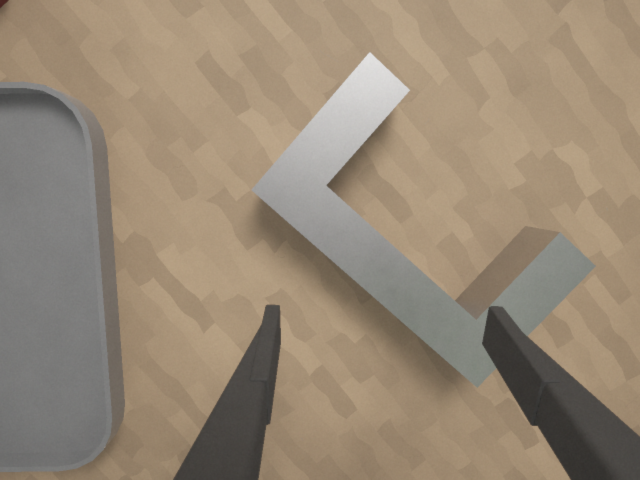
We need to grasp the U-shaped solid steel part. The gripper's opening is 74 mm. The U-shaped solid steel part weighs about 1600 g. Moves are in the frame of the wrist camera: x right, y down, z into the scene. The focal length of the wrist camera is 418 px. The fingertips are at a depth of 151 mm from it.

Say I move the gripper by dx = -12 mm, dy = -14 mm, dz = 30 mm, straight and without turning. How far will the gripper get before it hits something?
All the way

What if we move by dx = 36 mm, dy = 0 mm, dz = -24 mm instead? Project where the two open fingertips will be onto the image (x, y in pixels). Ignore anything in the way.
[392, 339] and [633, 341]

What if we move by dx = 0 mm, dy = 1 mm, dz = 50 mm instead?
[290, 305] and [444, 306]

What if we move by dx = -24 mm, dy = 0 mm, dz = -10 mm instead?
[205, 330] and [425, 331]

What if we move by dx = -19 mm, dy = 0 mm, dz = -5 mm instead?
[224, 327] and [436, 328]

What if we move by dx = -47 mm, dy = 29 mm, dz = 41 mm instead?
[187, 369] and [348, 370]

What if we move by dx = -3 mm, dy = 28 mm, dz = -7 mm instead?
[270, 407] and [484, 408]

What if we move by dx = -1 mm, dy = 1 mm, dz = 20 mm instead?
[282, 317] and [462, 318]

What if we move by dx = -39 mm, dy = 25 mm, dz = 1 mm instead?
[172, 392] and [376, 393]
